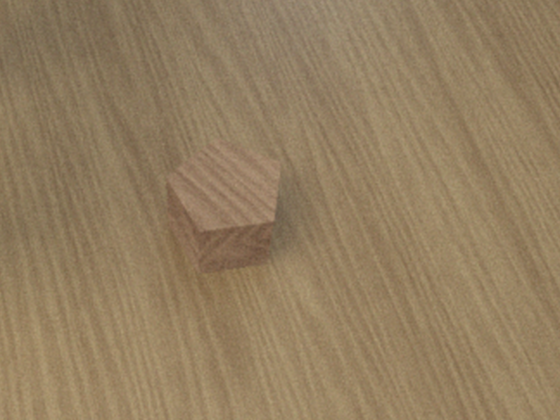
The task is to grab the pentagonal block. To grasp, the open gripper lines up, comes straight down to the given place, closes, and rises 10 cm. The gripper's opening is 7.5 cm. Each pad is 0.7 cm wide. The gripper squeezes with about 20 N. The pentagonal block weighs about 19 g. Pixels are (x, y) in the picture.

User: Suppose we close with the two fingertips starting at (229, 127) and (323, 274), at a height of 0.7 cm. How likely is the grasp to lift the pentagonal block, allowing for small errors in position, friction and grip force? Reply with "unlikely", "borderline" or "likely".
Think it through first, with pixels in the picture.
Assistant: Way in: clear.
The fingers overlap it by 2.1 cm from their tips.
They only catch its edge, so the first finger pushes it aside.
Answer: unlikely
